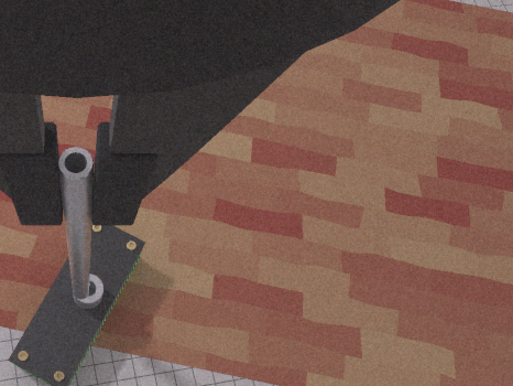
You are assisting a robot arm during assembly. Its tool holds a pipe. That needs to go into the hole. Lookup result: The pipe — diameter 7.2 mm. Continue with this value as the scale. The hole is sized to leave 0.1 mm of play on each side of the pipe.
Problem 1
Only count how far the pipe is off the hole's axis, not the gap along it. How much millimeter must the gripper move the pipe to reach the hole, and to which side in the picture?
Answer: 3.5 mm to the right
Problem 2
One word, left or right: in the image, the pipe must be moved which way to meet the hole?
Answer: right
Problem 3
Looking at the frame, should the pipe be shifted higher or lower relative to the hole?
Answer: Higher
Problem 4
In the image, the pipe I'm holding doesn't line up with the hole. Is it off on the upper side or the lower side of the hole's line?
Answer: lower
